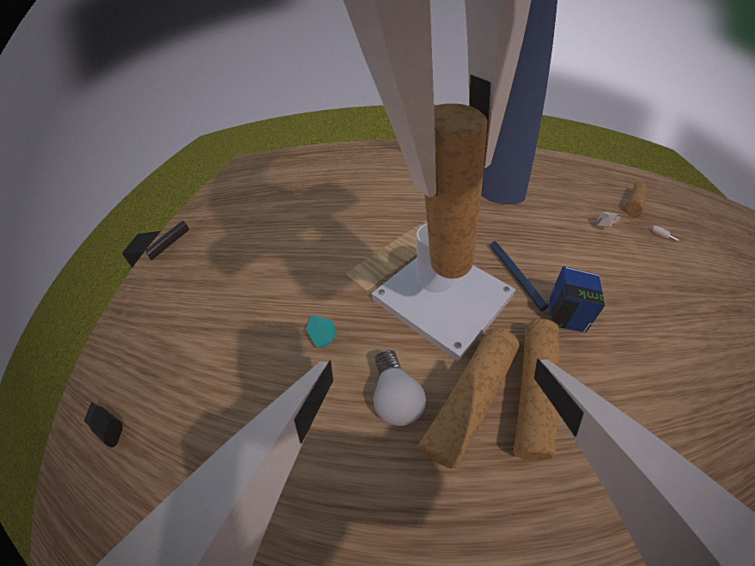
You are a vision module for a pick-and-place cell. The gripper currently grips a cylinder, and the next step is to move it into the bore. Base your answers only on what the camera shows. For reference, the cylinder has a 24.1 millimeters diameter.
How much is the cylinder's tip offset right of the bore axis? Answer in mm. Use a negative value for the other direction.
9.5
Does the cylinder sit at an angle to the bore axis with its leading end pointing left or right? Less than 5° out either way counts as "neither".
neither
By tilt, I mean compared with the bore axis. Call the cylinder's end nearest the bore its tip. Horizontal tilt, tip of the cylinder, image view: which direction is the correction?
Left
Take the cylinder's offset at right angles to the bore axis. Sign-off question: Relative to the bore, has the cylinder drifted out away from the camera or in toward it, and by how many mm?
In toward the camera, 36.9 mm
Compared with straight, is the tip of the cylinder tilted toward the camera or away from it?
The tip is tilted 12.7° away from the camera.
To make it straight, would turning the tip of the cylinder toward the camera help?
Yes
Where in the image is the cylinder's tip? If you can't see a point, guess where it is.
[451, 261]
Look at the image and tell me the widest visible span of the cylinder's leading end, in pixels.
38
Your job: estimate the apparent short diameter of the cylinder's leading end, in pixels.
31
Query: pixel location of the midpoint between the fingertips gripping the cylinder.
[453, 176]
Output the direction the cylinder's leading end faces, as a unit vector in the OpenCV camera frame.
[0.09, 0.49, 0.87]
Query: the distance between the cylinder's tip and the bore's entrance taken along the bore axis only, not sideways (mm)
9.9
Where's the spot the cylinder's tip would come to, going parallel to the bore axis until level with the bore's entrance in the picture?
[450, 273]
